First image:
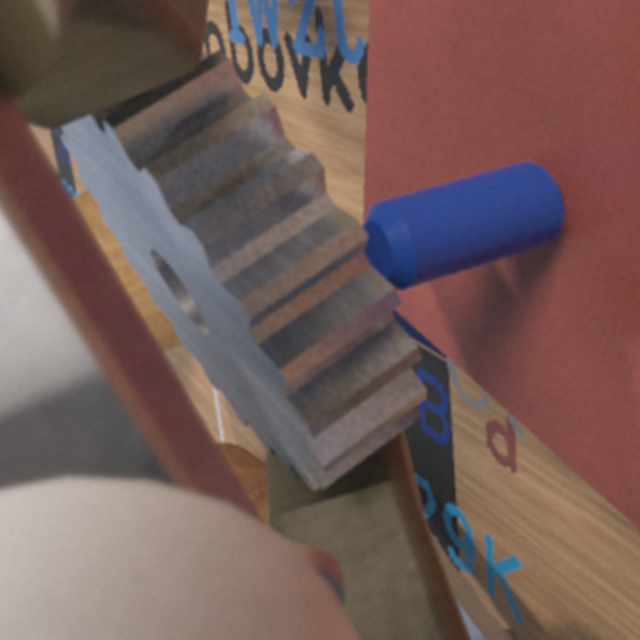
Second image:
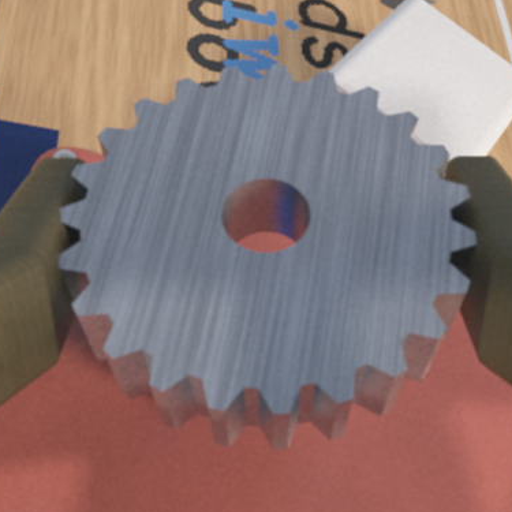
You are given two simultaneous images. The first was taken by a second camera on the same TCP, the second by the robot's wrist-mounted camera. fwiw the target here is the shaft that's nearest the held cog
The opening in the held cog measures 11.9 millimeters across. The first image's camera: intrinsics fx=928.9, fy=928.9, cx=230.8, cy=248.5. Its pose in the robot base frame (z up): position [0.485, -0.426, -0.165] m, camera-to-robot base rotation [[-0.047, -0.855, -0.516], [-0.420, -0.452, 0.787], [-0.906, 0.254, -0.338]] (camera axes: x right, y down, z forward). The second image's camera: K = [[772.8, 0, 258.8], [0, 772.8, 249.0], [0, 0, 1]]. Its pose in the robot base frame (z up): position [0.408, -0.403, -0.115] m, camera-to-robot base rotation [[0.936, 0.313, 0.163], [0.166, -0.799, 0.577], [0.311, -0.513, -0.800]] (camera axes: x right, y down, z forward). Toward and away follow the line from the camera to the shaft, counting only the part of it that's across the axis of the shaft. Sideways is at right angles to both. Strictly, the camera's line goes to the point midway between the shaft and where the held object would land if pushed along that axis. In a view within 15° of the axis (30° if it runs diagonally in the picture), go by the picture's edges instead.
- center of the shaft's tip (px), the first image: (376,250)
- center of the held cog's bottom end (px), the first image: (271,230)
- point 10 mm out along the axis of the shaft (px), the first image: (305,271)
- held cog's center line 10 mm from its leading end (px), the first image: (203,276)
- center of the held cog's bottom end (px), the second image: (266,265)
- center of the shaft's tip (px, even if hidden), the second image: (210,315)
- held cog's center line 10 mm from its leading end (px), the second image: (266,228)
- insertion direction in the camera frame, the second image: [-0.31, 0.51, 0.80]
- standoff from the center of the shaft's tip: 12.6 mm
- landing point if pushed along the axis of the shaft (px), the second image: (241,304)
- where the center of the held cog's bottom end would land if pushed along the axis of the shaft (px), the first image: (361,205)

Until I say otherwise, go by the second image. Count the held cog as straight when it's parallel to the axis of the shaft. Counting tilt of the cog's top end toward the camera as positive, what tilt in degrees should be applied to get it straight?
-9°

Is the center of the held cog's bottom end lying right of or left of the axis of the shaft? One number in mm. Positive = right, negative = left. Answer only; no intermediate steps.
+3.3

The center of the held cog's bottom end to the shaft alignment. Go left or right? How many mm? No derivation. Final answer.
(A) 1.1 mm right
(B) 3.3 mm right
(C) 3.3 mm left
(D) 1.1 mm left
C

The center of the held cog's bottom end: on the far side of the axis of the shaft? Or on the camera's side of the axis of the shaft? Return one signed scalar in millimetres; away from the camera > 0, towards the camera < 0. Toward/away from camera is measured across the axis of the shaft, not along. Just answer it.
+4.8

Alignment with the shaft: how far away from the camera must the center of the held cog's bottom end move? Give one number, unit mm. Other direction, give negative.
-4.8

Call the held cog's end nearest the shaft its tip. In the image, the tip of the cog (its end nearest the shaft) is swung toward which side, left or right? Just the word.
right

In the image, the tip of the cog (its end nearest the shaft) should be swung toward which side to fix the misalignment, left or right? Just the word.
left

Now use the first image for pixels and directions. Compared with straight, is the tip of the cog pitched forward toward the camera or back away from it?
The tip is pitched forward toward the camera.

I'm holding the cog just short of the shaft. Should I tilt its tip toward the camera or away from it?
Away from the camera.
